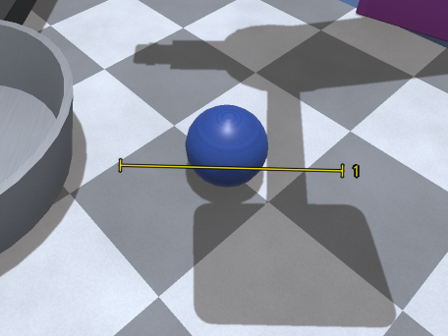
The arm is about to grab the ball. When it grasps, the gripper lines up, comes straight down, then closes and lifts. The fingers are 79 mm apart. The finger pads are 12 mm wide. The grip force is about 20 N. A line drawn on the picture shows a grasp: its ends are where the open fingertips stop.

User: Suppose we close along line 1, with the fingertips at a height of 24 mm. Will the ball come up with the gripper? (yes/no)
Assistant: no
